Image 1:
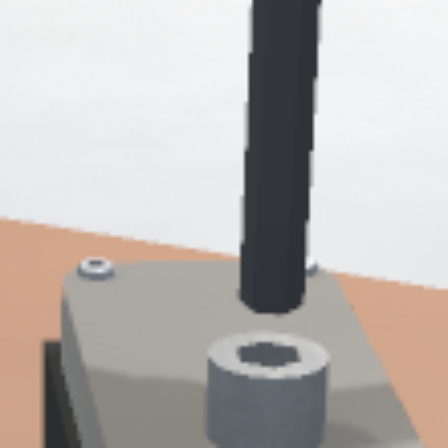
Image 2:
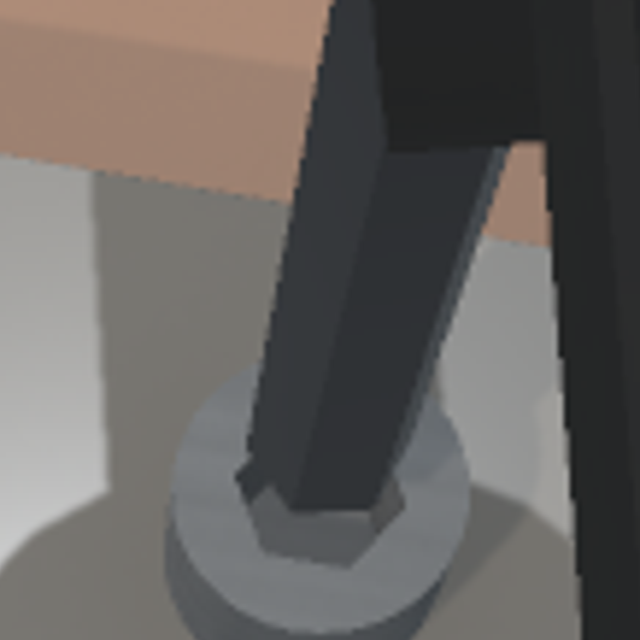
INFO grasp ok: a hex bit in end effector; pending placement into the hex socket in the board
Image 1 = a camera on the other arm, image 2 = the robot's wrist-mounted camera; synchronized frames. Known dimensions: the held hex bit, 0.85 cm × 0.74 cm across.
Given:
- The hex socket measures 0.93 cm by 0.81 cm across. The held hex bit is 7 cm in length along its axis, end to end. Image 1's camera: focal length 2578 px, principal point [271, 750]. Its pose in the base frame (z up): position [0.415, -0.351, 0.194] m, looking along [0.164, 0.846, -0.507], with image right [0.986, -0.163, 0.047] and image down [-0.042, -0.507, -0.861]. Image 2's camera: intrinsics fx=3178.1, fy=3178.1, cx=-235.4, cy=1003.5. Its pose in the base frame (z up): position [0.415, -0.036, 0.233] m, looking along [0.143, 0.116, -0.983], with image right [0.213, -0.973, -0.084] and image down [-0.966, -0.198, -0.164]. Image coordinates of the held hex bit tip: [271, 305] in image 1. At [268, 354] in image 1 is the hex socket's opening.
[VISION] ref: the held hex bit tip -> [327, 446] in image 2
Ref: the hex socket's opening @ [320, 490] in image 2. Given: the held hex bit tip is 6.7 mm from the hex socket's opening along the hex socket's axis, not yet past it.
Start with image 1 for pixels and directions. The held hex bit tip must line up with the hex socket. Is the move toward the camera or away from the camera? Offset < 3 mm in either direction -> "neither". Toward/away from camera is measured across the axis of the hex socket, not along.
neither

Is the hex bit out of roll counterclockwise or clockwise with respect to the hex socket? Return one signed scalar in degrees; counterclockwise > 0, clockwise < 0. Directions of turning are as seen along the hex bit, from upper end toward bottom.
14

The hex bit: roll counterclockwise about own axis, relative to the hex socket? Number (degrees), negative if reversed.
14

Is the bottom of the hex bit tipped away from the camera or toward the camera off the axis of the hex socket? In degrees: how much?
0 degrees

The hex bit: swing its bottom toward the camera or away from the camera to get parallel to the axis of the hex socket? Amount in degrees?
0 degrees

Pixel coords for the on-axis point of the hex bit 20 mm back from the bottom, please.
[278, 154]

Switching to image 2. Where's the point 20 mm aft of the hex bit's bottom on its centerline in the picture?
[367, 298]

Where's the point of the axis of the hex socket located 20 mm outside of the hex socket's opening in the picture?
[357, 354]

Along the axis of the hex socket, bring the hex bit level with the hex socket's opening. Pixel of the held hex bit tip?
[316, 488]

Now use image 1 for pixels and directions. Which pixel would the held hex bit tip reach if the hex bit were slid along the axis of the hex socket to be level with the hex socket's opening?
[268, 354]
